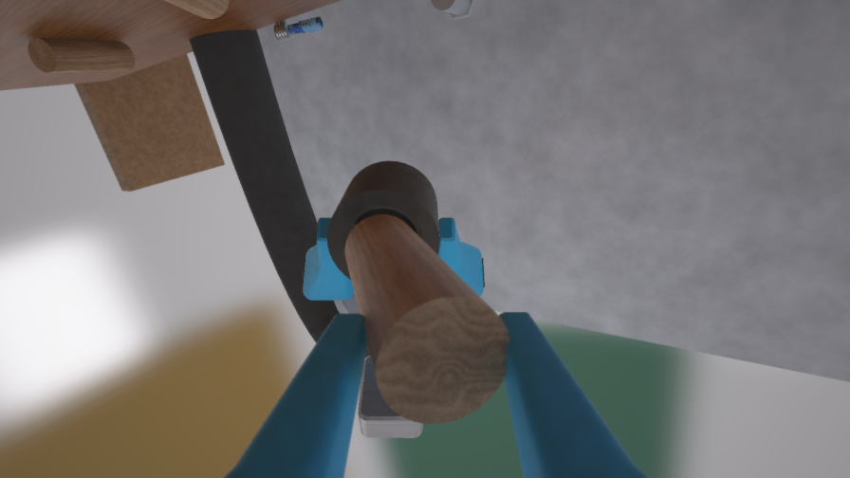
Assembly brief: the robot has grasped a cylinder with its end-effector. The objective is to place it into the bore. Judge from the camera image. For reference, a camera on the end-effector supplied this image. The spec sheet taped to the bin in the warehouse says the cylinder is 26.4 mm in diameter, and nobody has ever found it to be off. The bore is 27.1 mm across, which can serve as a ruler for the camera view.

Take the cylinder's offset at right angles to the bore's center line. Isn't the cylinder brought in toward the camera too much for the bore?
Yes
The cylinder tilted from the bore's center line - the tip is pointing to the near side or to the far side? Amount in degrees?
Far side, 15°
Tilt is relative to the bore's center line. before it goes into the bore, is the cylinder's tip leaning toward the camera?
no
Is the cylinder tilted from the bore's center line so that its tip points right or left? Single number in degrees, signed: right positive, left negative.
-12
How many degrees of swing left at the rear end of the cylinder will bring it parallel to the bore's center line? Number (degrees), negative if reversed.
12
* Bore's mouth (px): [383, 243]
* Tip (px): [381, 249]
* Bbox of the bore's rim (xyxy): [348, 210, 418, 273]
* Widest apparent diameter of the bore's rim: 70 px
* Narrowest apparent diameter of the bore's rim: 62 px
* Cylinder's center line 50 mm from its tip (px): [412, 303]
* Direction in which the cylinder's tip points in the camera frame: [-0.25, -0.25, 0.94]
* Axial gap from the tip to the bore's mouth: 8.1 mm
